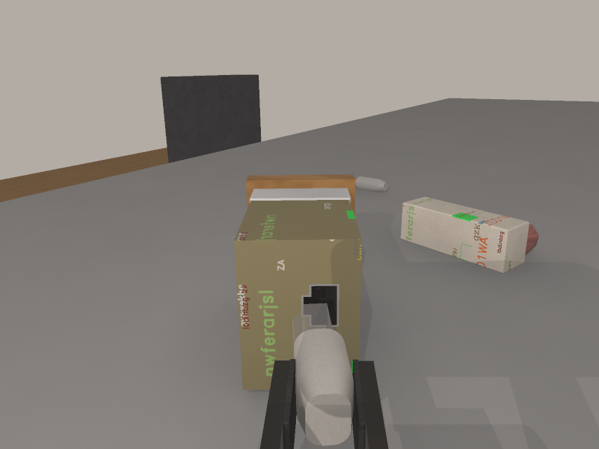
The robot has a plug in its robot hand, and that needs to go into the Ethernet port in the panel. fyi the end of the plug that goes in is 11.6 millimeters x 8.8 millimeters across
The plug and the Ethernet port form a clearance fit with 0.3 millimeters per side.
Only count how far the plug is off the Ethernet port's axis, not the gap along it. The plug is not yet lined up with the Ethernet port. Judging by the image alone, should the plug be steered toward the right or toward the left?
Toward the right
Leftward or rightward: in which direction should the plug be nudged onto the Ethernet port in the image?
Rightward
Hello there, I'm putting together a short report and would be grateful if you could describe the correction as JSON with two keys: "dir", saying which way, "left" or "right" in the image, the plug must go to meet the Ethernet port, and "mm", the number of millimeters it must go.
{"dir": "right", "mm": 2.9}
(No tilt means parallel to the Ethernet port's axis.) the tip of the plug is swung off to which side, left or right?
left
